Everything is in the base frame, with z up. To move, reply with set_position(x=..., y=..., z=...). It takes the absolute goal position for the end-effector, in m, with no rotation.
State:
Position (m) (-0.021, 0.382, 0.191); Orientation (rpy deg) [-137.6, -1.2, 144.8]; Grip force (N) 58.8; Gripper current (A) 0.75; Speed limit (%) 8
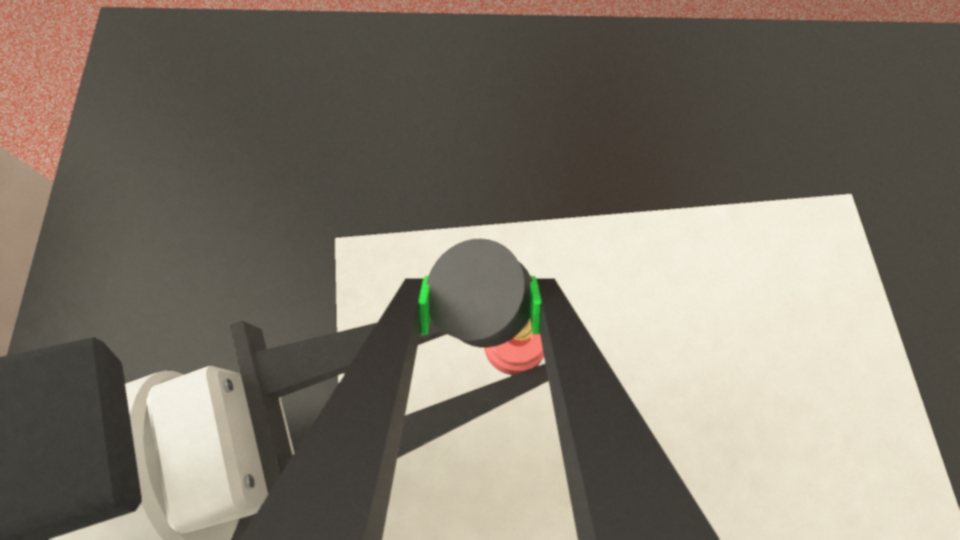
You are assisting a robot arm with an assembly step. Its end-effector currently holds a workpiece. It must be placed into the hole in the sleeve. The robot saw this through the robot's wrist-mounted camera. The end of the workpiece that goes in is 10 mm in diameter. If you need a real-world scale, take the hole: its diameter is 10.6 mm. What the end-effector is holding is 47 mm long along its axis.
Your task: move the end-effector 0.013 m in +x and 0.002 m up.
set_position(x=-0.008, y=0.382, z=0.193)
